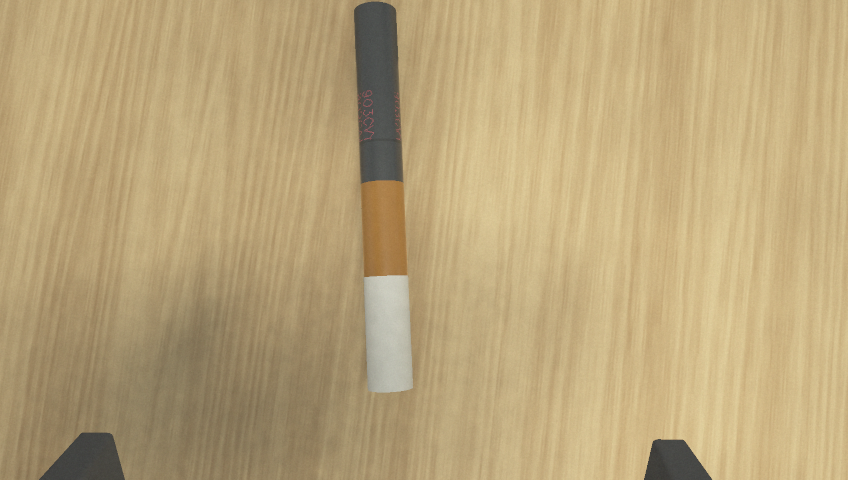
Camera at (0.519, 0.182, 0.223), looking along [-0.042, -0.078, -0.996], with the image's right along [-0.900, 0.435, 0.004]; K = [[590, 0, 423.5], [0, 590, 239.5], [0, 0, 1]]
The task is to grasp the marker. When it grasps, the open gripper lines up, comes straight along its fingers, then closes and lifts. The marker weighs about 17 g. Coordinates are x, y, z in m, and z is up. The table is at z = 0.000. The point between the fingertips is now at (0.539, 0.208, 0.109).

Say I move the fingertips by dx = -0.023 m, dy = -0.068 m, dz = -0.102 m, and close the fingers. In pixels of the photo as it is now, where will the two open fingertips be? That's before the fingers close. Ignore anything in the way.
(245, 183) and (510, 187)

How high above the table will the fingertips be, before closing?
0.007 m

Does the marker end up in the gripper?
Yes
